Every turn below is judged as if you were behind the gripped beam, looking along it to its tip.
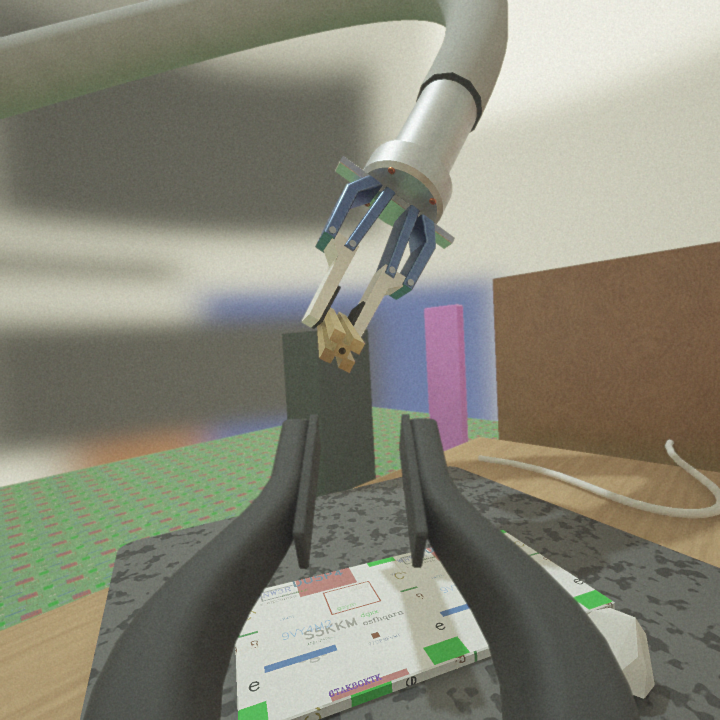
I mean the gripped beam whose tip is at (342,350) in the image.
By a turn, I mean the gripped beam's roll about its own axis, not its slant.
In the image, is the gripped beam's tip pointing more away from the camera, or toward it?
toward
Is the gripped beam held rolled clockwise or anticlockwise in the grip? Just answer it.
clockwise
